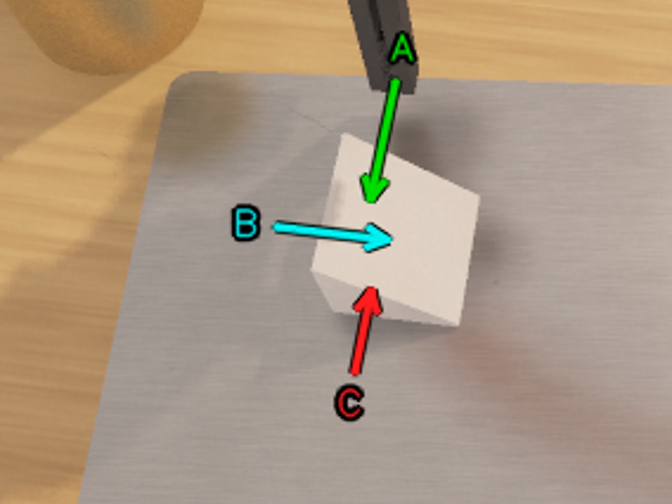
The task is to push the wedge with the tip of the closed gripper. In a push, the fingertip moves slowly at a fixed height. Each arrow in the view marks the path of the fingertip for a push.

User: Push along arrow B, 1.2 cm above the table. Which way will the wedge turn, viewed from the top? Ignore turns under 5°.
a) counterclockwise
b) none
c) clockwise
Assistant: b
